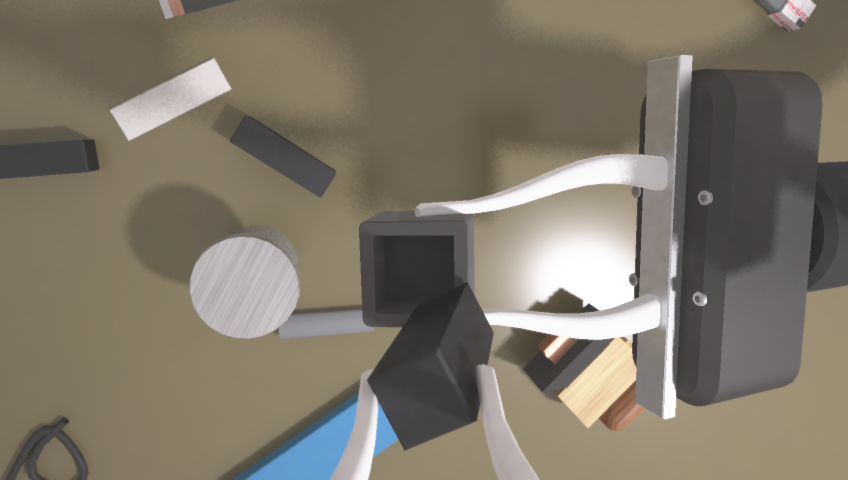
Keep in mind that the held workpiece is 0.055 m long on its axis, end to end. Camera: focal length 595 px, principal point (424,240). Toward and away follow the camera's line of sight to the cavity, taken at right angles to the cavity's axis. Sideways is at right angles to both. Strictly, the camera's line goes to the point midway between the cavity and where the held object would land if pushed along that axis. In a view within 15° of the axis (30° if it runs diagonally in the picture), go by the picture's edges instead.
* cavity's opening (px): (413,275)
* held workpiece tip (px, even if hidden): (455,318)
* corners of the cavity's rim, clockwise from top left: (372,235), (453,235), (455,315), (375,313)
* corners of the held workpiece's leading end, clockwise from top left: (420,306), (466,284), (490,330), (444,351)
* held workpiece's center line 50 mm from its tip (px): (424,391)
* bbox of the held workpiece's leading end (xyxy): [420, 284, 490, 351]
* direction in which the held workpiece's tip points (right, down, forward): [0.18, -0.17, 0.97]
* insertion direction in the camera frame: [0.14, -0.17, 0.98]
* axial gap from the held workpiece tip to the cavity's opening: 0.04 cm
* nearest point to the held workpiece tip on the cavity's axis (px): (413,275)
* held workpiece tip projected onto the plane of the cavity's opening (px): (455,317)
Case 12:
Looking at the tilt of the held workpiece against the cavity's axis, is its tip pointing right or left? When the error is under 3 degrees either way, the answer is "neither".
neither
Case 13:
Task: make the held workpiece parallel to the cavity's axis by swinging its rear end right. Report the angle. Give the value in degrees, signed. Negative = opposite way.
2
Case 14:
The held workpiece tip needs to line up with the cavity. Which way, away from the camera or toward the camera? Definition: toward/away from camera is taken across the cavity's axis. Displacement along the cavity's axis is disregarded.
toward
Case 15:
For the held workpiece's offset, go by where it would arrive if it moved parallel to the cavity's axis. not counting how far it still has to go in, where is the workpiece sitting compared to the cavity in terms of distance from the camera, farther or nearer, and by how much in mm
farther, 5.7 mm
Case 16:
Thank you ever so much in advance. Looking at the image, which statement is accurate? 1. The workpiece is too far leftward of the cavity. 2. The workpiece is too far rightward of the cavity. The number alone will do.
2
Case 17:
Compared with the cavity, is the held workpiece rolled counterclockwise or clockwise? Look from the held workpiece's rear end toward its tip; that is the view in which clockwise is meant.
counterclockwise
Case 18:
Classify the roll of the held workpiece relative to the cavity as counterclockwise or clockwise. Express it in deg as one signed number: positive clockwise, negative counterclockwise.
-27
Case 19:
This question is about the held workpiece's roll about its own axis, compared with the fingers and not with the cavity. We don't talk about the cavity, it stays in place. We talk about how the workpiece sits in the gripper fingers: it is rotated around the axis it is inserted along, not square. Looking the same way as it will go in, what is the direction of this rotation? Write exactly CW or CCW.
CCW
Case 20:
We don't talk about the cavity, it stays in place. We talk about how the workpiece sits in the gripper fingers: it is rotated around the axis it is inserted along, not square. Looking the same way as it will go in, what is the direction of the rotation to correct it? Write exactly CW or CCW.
CW
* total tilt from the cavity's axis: 2 degrees
